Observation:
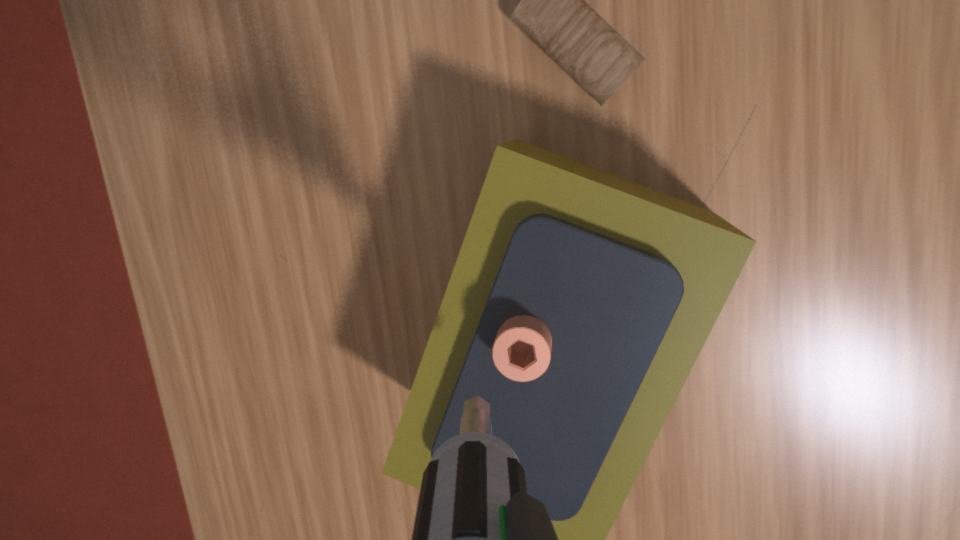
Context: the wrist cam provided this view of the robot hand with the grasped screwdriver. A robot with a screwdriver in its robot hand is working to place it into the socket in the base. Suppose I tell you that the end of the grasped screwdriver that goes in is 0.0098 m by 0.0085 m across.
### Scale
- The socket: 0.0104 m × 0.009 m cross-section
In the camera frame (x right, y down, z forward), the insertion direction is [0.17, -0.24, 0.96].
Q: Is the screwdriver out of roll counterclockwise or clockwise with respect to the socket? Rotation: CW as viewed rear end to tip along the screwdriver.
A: Clockwise
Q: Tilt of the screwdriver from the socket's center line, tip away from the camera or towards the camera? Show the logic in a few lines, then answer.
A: Tip at x=476, y=408
50 mm back along its center line: x=474, y=497
If it were straight, that would be at x=443, y=502
The difference has a component of 12.6 px towards the camera
At about 3.42 px/mm, that's 12.6 / 3.42 = 3.7 mm
Its rear end leans asin(3.7 / 50) = 4° that way, so its tip points away from the camera
Answer: Away
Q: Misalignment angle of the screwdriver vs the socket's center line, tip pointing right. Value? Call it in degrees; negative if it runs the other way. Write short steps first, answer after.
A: Tip at x=476, y=408
50 mm back along its center line: x=474, y=497
If it were straight, that would be at x=443, y=502
The difference has a component of 28.3 px right
At about 4.02 px/mm, that's 28.3 / 4.02 = 7.0 mm
Its rear end leans asin(7.0 / 50) = 8° that way, so its tip points left
Answer: -8
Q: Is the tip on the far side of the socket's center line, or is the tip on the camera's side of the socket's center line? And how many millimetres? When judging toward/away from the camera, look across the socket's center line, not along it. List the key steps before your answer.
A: Tip at x=476, y=408, socket at x=520, y=355
Gap along the axis ≈ 14.1 mm
Pushed straight in, it lands at x=482, y=389
Its miss has a component of 44.5 px away from the camera
Scale that way ≈ 2.62 px/mm
Offset = 44.5 / 2.62 = 17.0 mm
Answer: Far side, 17.0 mm
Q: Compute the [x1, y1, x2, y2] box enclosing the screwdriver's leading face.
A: [464, 397, 487, 419]
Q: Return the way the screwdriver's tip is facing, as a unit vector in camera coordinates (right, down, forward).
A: [0.01, -0.21, 0.98]
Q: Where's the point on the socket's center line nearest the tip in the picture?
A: x=516, y=371
